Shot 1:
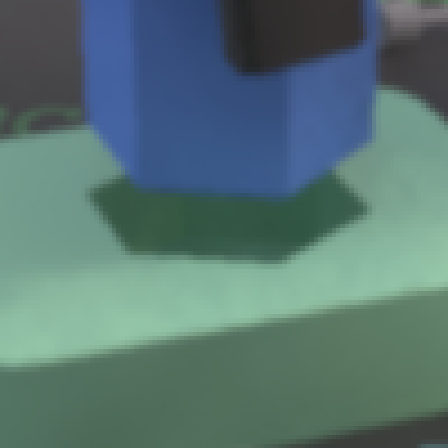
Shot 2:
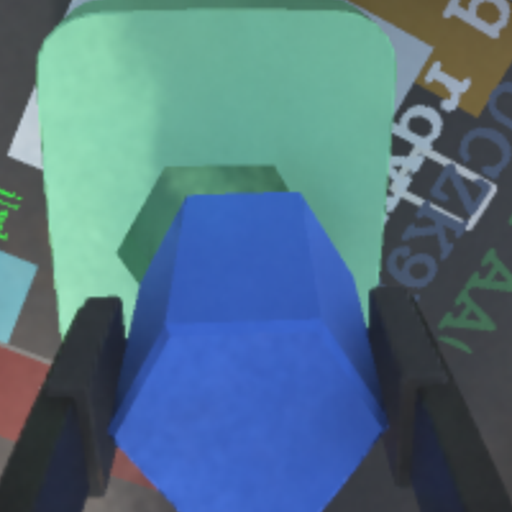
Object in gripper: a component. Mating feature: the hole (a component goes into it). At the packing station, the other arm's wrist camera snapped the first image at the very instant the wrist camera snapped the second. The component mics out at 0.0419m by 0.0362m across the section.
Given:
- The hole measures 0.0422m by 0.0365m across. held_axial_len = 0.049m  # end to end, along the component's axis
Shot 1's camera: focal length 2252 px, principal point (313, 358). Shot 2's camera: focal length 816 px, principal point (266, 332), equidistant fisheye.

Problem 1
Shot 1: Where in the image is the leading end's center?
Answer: (229, 139)

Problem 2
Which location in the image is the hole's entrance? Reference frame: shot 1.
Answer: (227, 202)

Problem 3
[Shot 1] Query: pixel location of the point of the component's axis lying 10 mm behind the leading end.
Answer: (229, 76)

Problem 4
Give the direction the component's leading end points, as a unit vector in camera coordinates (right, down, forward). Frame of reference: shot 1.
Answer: [-0.02, 0.84, 0.54]

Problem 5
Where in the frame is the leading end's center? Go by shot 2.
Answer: (246, 277)

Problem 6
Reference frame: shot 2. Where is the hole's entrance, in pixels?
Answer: (219, 250)

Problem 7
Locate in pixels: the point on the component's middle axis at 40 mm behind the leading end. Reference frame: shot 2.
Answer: (247, 396)

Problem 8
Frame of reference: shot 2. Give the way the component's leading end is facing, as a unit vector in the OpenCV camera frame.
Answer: [-0.03, -0.52, 0.86]

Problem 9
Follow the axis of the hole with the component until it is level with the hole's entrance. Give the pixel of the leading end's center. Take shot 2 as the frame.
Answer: (244, 260)

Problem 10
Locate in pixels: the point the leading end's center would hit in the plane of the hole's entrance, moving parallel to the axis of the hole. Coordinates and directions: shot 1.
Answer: (230, 185)

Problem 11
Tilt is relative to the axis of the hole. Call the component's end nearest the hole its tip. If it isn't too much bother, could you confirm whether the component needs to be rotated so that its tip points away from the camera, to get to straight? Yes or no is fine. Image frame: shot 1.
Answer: No

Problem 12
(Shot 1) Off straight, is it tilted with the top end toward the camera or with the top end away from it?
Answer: Top toward

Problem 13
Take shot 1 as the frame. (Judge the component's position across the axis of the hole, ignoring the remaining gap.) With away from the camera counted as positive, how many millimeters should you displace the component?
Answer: -5.5 mm

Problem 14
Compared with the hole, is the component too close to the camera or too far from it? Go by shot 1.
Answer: Too far

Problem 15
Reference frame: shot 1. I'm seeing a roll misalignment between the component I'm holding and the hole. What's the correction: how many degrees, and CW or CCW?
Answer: 3° CW

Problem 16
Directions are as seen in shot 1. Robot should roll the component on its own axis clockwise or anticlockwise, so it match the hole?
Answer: clockwise
